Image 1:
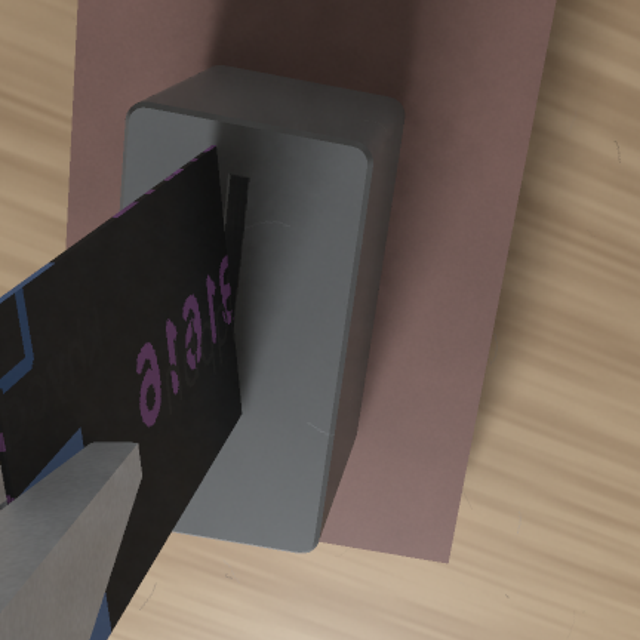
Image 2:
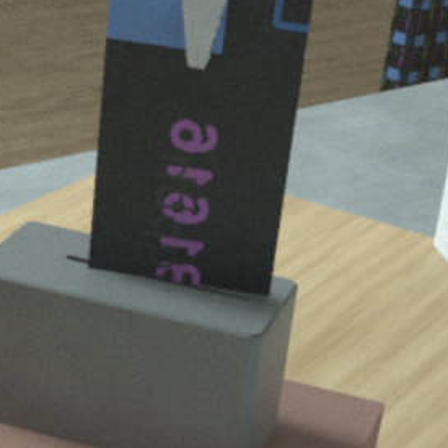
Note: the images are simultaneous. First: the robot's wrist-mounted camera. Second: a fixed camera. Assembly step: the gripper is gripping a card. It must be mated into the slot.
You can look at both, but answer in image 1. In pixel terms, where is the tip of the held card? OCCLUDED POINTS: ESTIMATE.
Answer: (227, 285)

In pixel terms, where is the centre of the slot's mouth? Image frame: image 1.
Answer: (224, 317)

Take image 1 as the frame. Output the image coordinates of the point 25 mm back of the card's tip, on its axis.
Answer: (186, 335)

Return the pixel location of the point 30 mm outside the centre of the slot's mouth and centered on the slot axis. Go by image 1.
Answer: (173, 383)

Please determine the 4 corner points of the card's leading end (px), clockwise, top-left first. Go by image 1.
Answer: (212, 152), (217, 152), (241, 407), (237, 407)

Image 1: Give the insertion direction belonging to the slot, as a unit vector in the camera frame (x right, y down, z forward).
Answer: [0.01, -0.33, 0.94]

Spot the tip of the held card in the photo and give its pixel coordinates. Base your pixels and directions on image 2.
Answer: (178, 281)

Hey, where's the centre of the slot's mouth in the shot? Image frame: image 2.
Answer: (156, 277)

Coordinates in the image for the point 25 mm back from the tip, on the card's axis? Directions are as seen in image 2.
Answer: (187, 200)

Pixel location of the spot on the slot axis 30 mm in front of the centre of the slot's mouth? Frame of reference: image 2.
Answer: (167, 179)

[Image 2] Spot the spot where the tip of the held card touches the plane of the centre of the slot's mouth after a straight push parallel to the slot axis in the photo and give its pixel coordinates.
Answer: (178, 282)

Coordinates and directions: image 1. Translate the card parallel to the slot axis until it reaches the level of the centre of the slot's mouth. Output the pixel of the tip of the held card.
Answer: (228, 285)

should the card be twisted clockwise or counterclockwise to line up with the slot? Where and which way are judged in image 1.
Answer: clockwise

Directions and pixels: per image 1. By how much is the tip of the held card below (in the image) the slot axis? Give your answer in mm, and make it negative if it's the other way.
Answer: -6.7

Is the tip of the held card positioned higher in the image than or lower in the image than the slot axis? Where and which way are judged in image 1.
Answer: higher

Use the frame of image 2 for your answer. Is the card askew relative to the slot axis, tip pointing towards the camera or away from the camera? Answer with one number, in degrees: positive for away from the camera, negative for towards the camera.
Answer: 0
